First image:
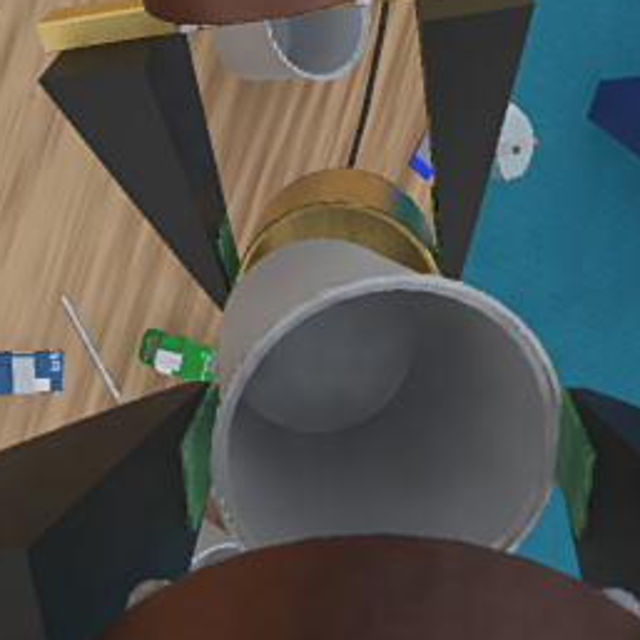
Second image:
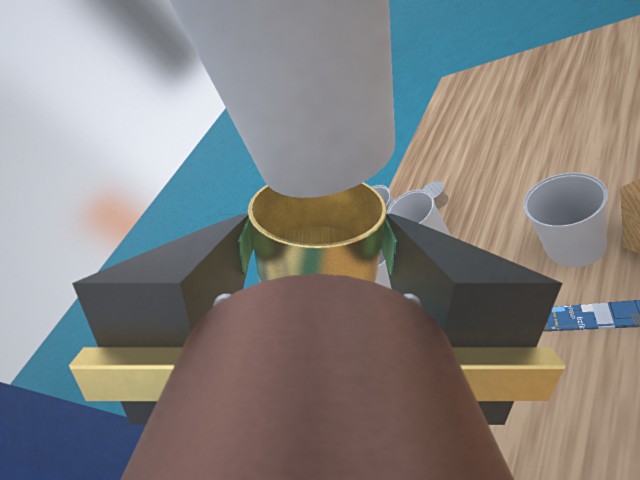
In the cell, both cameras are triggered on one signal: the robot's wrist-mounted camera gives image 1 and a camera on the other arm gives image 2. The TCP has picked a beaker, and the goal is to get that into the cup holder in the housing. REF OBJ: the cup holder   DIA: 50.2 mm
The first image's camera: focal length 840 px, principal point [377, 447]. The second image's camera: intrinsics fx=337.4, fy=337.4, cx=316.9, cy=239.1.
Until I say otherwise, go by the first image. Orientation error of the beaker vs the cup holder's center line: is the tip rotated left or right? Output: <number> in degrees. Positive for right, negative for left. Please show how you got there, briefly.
Tip at [321, 341]
50 mm back along its center line: [366, 411]
If it were straight, that would be at [304, 457]
The difference has a component of 55.3 px right
At about 5.49 px/mm, that's 55.3 / 5.49 = 10.1 mm
Its back end leans asin(10.1 / 50) = 12° that way, so its tip points left
So: -12
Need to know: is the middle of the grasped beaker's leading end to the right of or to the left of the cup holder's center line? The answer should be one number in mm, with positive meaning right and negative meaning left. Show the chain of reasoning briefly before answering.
Tip at [321, 341], cup holder at [338, 305]
Gap along the axis ≈ 21.0 mm
Pushed straight in, it lands at [326, 305]
Its miss has a component of 11.9 px left
Scale that way ≈ 3.93 px/mm
Offset = 11.9 / 3.93 = 3.0 mm
So: -3.0
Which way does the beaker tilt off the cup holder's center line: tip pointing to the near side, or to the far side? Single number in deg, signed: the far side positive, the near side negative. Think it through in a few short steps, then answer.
Tip at [321, 341]
50 mm back along its center line: [366, 411]
If it were straight, that would be at [304, 457]
The difference has a component of 47.9 px to the near side
At about 4.66 px/mm, that's 47.9 / 4.66 = 10.3 mm
Its back end leans asin(10.3 / 50) = 12° that way, so its tip points to the far side
So: 12
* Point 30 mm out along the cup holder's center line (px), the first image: [332, 358]
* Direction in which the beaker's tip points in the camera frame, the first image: [-0.22, -0.37, 0.90]
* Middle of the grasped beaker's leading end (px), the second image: [326, 152]
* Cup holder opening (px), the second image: [317, 203]
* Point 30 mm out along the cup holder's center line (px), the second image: [317, 126]
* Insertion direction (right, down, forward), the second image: [0.00, 0.79, 0.61]
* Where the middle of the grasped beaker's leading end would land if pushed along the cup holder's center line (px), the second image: [325, 204]
